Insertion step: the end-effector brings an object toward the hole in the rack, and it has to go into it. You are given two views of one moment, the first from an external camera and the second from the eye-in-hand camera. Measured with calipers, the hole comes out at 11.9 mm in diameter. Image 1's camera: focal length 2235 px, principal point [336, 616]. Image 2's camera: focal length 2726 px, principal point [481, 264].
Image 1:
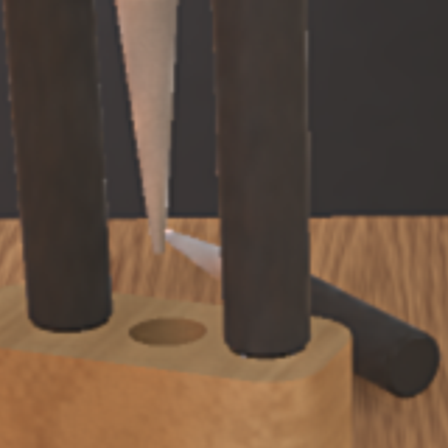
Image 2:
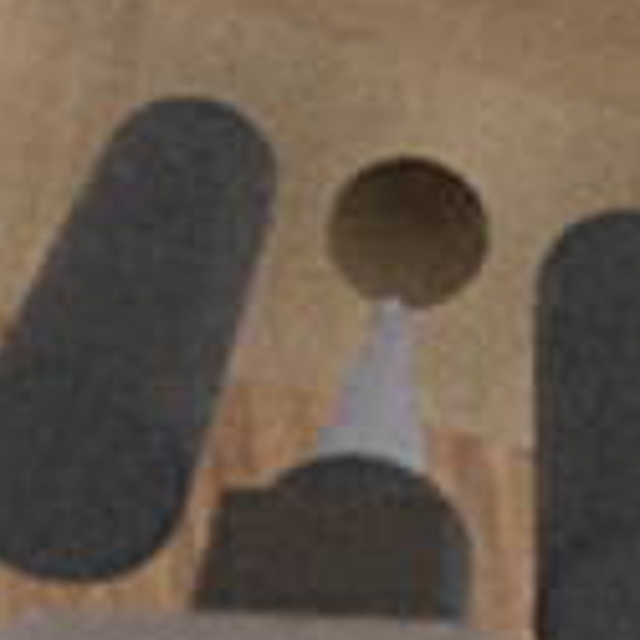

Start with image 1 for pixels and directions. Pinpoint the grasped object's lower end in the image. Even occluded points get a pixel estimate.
[159, 251]
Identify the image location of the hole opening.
[167, 331]
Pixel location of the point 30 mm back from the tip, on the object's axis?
[149, 48]
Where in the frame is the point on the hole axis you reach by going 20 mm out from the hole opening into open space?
[161, 203]
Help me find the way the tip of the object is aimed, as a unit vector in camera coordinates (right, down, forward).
[0.01, 0.88, 0.48]
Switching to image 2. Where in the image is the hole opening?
[408, 233]
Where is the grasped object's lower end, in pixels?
[391, 310]
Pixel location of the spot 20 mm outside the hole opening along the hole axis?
[394, 329]
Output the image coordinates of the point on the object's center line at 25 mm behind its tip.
[369, 454]
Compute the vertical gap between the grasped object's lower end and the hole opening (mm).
13.0 mm
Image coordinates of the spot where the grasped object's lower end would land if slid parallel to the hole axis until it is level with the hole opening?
[401, 249]
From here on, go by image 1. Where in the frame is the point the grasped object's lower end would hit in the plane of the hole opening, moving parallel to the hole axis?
[163, 334]
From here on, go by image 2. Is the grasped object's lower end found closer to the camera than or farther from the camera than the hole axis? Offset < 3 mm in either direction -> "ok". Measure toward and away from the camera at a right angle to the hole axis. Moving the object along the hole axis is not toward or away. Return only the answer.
ok
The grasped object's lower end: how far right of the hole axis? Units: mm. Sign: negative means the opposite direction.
-0.4
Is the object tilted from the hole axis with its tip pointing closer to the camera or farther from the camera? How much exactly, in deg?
0°
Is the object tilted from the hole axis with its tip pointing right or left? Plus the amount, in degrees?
0°
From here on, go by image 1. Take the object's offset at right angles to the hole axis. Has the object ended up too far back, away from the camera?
No
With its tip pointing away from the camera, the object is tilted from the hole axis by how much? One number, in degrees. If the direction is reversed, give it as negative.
0
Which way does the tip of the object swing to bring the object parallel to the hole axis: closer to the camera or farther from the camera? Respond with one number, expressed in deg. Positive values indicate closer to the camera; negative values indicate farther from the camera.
0
